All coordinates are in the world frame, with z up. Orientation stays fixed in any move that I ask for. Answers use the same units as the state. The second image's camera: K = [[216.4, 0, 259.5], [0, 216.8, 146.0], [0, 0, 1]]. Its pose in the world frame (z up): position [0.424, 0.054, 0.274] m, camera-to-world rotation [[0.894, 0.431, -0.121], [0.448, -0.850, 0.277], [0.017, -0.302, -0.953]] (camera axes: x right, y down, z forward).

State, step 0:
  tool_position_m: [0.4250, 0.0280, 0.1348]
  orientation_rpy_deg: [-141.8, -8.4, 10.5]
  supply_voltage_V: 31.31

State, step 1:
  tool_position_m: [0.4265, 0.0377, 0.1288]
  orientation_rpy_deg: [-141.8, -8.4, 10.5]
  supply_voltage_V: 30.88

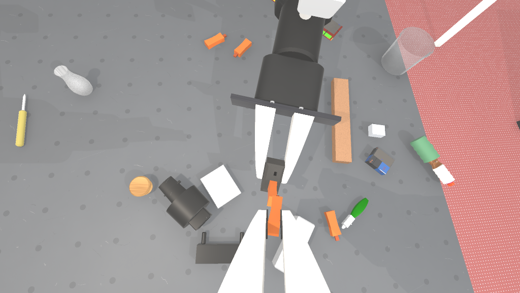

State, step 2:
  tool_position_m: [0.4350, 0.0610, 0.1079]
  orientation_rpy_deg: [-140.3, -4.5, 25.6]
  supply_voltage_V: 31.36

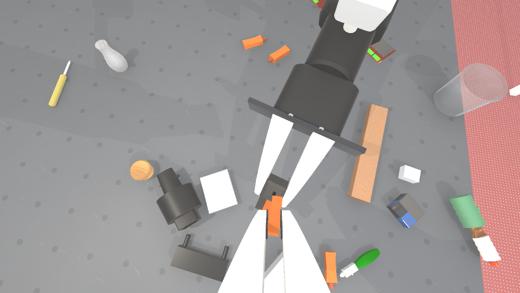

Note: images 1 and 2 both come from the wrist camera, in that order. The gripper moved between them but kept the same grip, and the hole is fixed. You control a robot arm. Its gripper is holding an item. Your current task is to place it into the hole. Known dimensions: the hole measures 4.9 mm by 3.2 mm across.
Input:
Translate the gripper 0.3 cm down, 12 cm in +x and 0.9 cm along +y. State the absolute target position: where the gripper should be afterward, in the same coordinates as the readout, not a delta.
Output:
[0.5550, 0.0700, 0.1049]
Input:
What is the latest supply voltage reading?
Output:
31.36 V
